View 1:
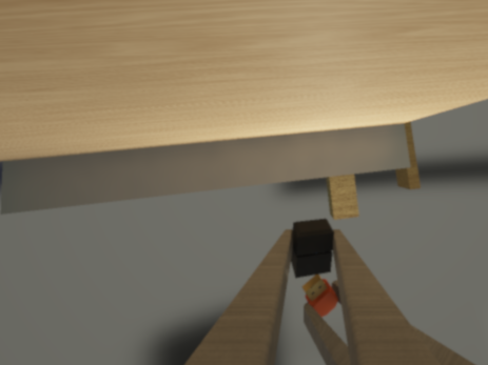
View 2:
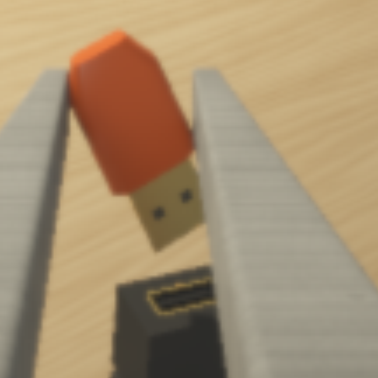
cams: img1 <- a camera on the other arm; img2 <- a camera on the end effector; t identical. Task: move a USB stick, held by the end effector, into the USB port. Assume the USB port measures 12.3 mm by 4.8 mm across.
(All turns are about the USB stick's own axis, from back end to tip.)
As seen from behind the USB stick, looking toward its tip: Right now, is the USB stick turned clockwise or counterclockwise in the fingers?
Counterclockwise
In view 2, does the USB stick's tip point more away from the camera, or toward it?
Away
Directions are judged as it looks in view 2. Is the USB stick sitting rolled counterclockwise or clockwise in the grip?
Counterclockwise
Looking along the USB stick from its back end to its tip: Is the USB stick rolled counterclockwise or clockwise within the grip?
Counterclockwise
